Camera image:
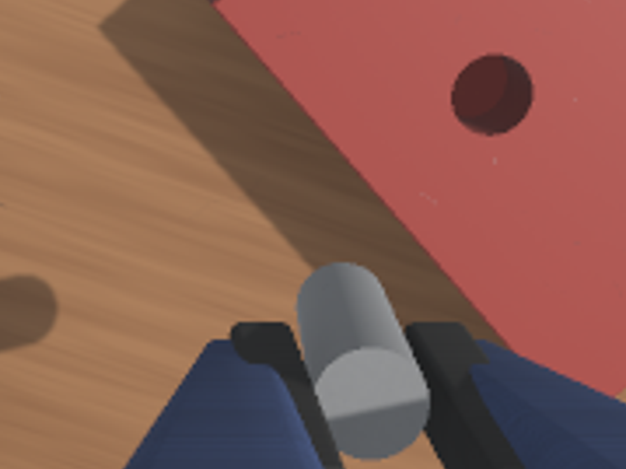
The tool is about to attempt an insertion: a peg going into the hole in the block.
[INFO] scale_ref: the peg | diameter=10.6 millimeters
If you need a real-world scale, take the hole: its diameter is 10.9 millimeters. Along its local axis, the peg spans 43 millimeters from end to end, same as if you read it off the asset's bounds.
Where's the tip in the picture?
[341, 306]
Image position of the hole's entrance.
[492, 95]
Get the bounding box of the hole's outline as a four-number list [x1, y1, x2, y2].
[451, 54, 533, 135]
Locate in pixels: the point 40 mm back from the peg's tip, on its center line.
[367, 394]
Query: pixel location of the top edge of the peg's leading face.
[342, 262]
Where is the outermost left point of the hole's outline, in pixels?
[451, 95]
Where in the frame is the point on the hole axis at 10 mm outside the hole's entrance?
[511, 107]
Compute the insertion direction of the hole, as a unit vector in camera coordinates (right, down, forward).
[0.00, -0.29, 0.96]
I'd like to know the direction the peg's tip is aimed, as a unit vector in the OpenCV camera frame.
[0.09, -0.21, 0.97]
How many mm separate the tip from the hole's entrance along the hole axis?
29.6 mm
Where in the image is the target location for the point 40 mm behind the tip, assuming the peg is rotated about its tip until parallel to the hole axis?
[403, 429]
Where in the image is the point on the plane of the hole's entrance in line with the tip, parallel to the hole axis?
[309, 244]
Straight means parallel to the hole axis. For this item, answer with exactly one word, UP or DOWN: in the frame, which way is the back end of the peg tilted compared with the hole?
UP
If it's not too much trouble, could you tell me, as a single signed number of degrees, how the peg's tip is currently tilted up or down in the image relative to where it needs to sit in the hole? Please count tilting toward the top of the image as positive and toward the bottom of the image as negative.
-5°
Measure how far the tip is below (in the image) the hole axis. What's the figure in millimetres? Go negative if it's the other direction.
20.4
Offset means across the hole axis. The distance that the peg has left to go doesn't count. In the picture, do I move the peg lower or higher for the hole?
Move it higher in the picture.
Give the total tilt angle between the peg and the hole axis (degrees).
7°
